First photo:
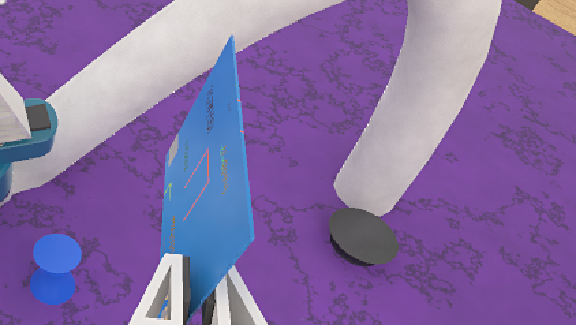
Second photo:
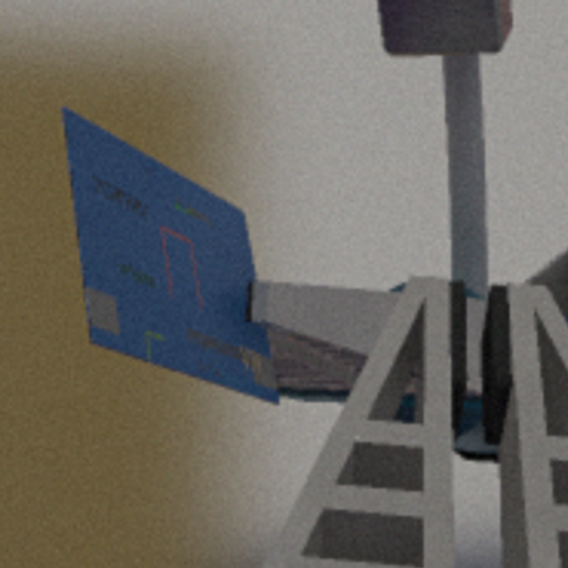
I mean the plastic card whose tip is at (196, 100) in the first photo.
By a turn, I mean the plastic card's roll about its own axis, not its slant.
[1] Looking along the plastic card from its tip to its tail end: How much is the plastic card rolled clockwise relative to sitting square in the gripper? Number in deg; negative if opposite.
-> -18

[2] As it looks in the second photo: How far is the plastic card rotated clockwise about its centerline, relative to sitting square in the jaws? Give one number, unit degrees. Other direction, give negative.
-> -18
